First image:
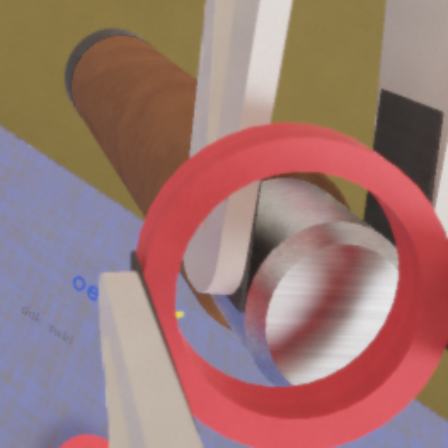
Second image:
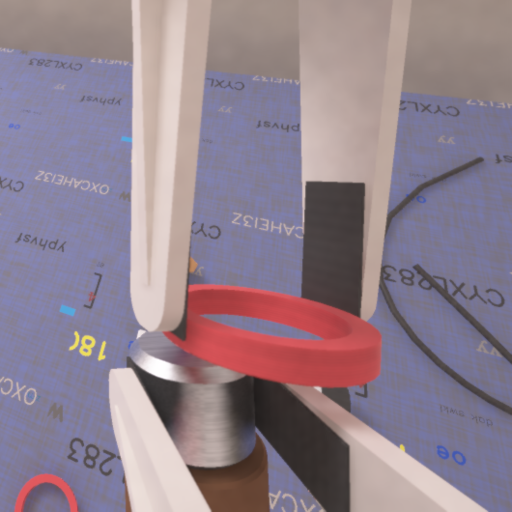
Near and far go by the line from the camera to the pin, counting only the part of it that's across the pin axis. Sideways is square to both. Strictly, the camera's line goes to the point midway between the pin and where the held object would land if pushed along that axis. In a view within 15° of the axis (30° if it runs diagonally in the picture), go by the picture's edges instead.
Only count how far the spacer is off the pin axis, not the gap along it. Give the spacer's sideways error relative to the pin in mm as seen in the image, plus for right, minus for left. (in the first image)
-1 mm

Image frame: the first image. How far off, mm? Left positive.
1 mm

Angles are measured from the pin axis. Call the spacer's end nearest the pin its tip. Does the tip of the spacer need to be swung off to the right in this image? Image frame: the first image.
No.

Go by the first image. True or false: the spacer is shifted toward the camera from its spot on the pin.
True

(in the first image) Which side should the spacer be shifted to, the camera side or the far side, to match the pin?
The far side, 13 mm.

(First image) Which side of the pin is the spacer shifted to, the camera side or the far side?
The camera side, 13 mm.
